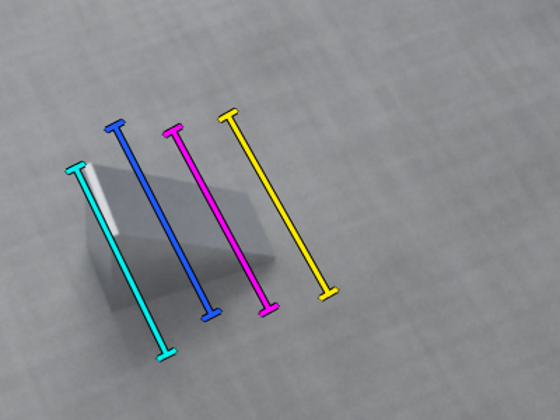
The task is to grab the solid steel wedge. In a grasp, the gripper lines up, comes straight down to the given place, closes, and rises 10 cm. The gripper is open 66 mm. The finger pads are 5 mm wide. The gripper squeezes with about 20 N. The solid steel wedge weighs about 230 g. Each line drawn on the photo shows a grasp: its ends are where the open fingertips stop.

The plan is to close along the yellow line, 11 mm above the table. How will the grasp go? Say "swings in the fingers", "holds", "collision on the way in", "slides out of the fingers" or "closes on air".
closes on air
